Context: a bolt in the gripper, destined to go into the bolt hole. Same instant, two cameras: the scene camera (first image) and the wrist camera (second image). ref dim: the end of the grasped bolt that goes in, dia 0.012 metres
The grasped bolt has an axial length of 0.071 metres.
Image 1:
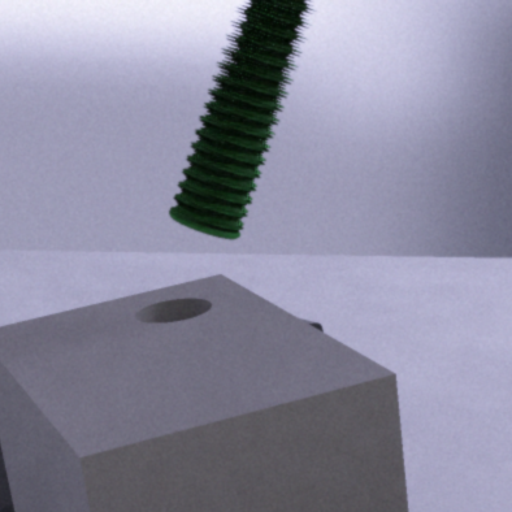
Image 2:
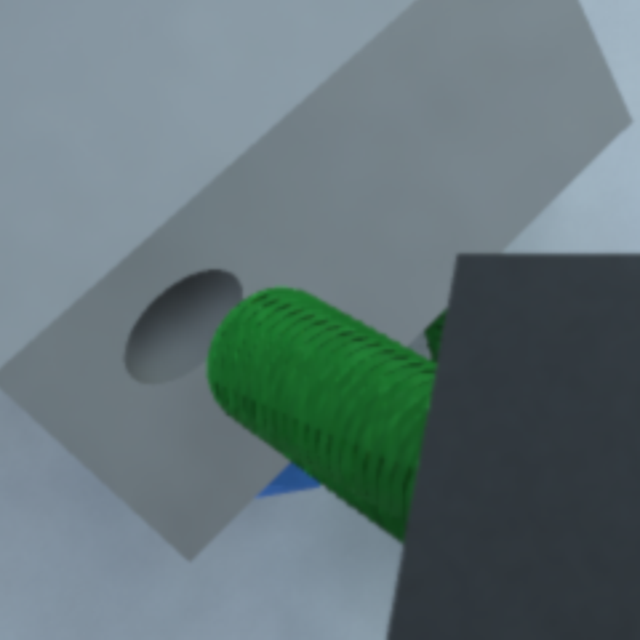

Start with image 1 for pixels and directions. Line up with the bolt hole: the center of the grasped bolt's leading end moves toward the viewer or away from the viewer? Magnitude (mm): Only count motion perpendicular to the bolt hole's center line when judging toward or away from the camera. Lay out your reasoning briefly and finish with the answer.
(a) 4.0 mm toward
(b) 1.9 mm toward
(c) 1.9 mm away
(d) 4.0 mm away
Image 1: tip at [203, 226], bolt hole at [173, 310]
Image 2: tip at [267, 352], bolt hole at [185, 326]
Let g be the gap along the axis, d the offset away from image 1's camera, and s the offset to the right in image 1
s ≈ 6.6 mm
In image 1 it looks 11.9 mm out along the axis: 0.96 g + 0.28 d = 11.9
In image 2 it looks 3.7 mm across the axis (right is positive): -0.96 d + 0.29 s = 3.7
Solving: g = 12.9 mm, d = -1.9 mm
=> c
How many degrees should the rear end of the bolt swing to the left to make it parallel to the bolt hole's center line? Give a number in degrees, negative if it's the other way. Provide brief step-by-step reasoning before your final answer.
Tip at [203, 226]
30 mm back along its center line: [268, 31]
If it were straight, that would be at [175, 24]
The difference has a component of 91.8 px to the right
At about 6.88 px/mm, that's 91.8 / 6.88 = 13.3 mm
Its rear end leans asin(13.3 / 30) = 26° that way, so its tip points to the left
=> 26
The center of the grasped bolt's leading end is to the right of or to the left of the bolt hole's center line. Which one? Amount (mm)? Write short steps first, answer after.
Tip at [203, 226], bolt hole at [173, 310]
Gap along the axis ≈ 13.0 mm
Pushed straight in, it lands at [215, 307]
Its miss has a component of 41.7 px to the right
Scale that way ≈ 6.35 px/mm
Offset = 41.7 / 6.35 = 6.6 mm
=> Right, 6.6 mm
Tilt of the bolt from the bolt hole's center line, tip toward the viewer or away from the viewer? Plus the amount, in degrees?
Toward, 2 degrees
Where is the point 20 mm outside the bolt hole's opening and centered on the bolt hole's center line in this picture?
[154, 185]
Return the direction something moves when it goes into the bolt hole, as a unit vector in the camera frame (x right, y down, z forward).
[0.15, 0.91, 0.38]
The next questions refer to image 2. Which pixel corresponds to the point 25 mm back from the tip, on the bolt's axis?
[397, 435]
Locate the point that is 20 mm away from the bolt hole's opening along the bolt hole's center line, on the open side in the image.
[301, 461]
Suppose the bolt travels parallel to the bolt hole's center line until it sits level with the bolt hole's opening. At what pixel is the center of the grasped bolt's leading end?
[192, 268]
